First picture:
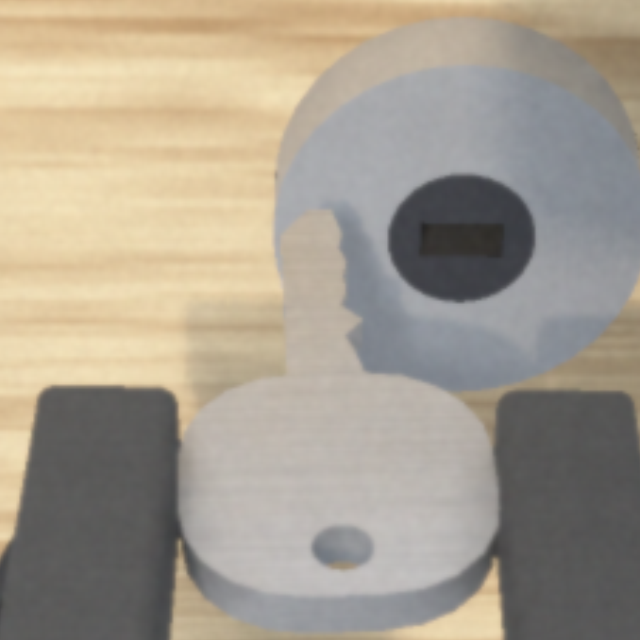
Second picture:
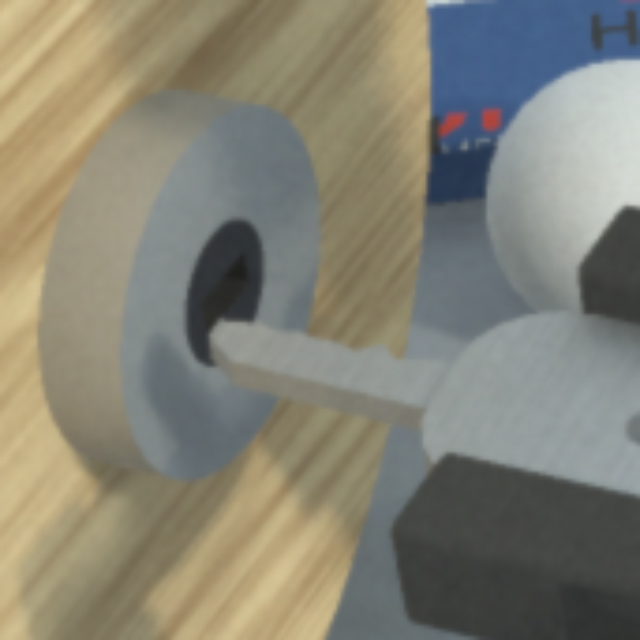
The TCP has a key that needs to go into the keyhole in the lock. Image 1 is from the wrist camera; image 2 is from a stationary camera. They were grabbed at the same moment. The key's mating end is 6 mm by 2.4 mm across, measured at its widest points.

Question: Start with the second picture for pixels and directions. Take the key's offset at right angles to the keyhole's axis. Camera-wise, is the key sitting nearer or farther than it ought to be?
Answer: nearer
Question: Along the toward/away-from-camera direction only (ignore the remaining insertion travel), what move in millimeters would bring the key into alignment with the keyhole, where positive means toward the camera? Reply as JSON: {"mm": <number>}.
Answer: {"mm": -12.2}
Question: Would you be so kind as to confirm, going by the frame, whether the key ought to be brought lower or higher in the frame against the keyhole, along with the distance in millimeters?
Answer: Higher, 3.7 mm
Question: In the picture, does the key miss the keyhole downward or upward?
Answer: It misses downward in the picture.
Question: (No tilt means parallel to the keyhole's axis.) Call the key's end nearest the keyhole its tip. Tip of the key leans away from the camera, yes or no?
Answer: No
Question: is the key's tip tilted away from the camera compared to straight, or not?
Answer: no
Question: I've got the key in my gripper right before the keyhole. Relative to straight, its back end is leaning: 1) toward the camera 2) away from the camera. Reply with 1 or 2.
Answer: 2
